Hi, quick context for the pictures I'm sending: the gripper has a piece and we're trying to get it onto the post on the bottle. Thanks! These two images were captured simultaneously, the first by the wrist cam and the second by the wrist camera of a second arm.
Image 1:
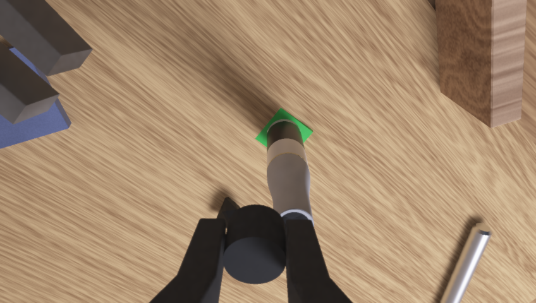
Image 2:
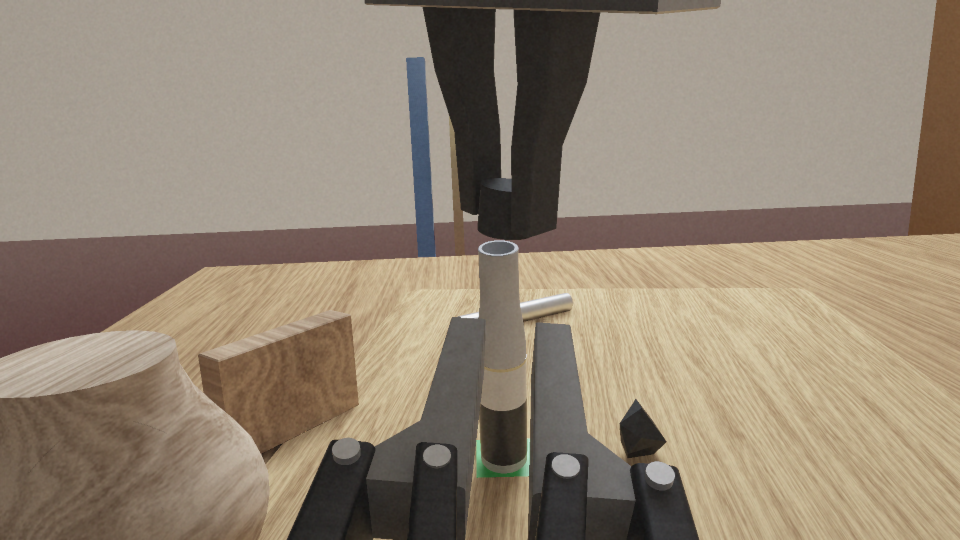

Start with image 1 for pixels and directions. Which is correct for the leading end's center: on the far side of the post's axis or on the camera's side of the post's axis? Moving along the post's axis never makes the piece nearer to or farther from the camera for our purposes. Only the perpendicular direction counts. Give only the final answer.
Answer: Camera's side
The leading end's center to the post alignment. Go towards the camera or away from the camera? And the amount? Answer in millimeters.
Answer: 7.8 mm away
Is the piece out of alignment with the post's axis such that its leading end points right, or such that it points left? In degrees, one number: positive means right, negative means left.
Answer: 1
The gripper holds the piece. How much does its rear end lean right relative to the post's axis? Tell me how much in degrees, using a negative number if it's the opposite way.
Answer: -1
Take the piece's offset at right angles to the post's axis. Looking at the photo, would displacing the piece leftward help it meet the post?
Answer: No
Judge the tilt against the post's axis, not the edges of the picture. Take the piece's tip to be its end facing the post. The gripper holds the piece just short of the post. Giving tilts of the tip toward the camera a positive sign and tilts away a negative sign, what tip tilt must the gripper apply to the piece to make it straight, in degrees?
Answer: -8°
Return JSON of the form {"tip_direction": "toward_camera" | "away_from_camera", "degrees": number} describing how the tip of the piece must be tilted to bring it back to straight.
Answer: {"tip_direction": "away_from_camera", "degrees": 8}
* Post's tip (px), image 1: (293, 226)
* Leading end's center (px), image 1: (256, 226)
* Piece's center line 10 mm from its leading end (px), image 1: (255, 248)
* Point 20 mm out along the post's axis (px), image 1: (297, 260)
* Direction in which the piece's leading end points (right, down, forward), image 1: [0.01, -0.50, 0.87]
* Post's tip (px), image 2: (498, 247)
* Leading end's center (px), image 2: (505, 231)
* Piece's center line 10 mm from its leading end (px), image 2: (508, 201)
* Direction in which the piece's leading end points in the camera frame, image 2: [-0.07, 0.93, 0.35]
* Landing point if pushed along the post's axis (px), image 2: (506, 264)
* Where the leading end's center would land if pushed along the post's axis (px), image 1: (256, 208)
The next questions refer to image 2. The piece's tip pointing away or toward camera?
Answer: toward
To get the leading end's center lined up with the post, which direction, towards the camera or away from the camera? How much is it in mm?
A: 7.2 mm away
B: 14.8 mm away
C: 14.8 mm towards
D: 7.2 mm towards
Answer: B
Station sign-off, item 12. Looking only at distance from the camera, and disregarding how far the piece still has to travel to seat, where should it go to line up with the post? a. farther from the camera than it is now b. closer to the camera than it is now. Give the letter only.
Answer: a
